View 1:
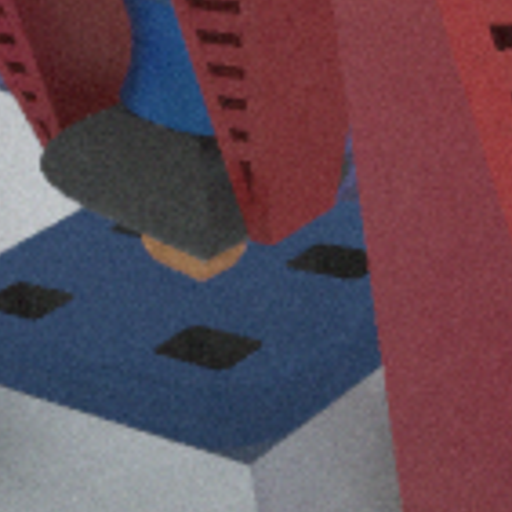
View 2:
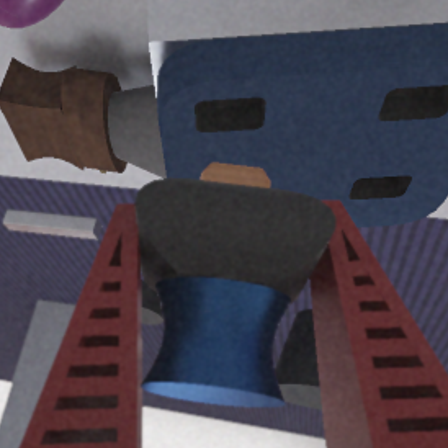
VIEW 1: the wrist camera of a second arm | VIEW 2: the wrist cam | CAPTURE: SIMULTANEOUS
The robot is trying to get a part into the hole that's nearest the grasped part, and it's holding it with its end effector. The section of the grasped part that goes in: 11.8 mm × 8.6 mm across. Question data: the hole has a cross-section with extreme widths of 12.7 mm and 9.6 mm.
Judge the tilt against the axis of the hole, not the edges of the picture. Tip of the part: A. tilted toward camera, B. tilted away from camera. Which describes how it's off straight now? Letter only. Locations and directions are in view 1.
B

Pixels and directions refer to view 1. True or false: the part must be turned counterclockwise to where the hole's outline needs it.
True

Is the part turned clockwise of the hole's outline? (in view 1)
Yes.

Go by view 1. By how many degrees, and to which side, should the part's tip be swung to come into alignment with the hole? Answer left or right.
7 degrees, right

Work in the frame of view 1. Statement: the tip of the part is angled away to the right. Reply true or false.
false

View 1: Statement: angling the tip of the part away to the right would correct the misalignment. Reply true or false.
true
